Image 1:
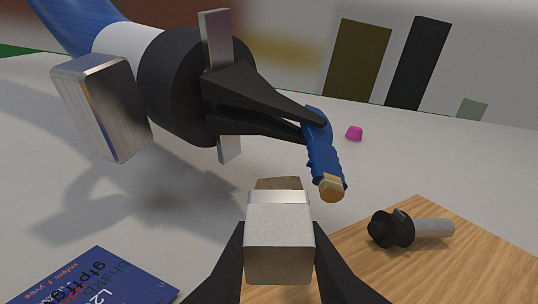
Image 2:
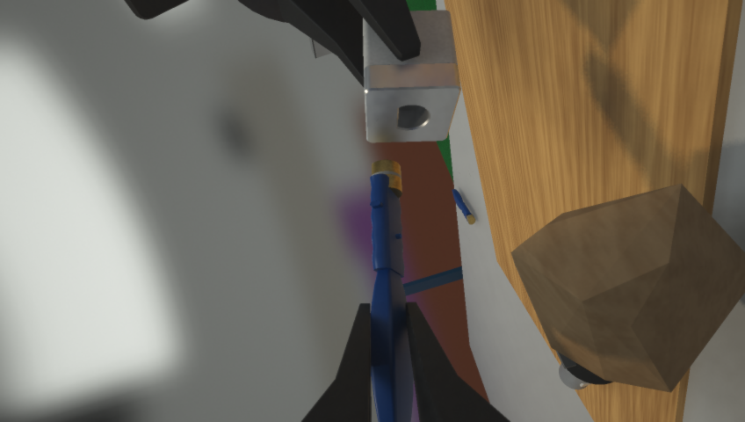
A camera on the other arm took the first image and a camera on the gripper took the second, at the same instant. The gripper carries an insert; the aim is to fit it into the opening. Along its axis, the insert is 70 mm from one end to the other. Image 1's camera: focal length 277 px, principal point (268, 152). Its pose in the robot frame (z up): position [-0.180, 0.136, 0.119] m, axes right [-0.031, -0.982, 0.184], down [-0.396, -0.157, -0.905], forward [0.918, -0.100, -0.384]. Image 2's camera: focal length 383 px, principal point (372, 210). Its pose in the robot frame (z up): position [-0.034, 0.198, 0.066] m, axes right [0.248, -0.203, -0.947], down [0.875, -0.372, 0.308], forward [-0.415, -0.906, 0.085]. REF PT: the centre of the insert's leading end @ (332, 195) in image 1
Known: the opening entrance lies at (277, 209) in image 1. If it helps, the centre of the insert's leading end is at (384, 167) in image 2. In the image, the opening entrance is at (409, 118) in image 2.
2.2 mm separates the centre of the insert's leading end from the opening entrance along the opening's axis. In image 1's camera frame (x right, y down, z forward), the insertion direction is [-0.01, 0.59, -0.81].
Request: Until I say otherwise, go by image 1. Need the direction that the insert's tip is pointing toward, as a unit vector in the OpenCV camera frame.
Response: [-0.01, 0.59, -0.81]

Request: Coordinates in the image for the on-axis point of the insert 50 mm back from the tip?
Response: (316, 126)

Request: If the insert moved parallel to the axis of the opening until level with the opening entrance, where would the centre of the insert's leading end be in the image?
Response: (333, 199)

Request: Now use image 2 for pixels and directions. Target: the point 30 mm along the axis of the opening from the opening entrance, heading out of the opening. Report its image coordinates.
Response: (418, 231)

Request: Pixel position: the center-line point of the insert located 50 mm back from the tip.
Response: (392, 345)

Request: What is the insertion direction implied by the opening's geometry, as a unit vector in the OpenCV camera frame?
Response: [-0.03, -0.92, 0.39]

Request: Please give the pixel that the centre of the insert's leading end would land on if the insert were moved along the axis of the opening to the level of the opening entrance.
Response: (384, 161)

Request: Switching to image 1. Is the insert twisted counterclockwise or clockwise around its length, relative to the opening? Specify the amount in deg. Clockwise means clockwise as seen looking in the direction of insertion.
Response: Counterclockwise, 22°

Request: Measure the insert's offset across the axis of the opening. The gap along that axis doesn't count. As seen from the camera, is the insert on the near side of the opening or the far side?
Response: near

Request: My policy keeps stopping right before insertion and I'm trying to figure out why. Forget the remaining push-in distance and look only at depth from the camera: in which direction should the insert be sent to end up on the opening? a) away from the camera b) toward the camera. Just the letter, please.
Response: a

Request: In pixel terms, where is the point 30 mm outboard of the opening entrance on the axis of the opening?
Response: (276, 161)
